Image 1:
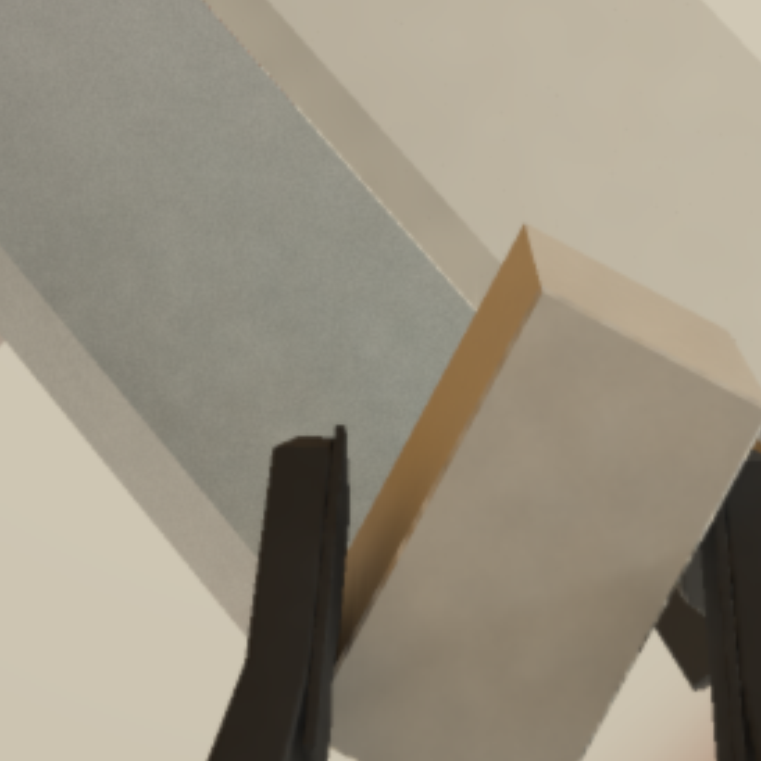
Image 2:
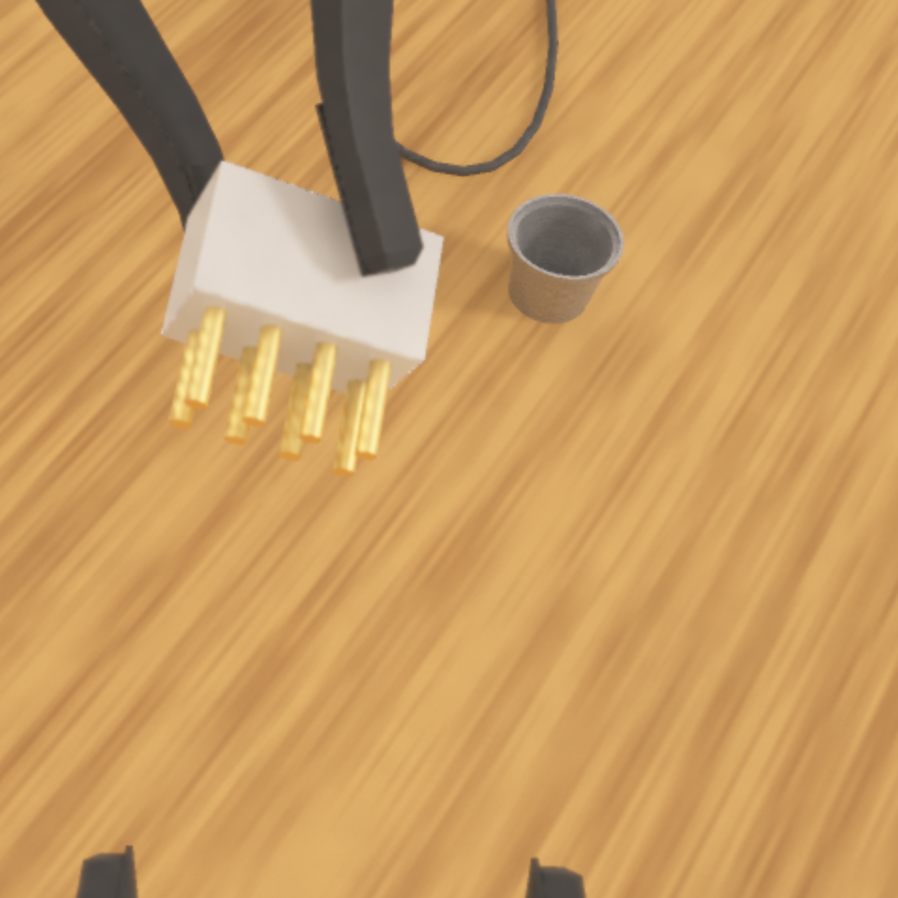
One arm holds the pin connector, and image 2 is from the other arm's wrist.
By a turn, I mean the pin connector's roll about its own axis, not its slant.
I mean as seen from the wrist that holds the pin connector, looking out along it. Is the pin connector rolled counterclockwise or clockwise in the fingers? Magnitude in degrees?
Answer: 27 deg clockwise

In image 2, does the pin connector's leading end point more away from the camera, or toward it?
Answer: toward

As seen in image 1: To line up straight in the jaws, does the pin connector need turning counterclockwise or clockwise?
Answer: counterclockwise

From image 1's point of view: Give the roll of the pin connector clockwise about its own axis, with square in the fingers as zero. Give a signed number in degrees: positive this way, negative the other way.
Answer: 27
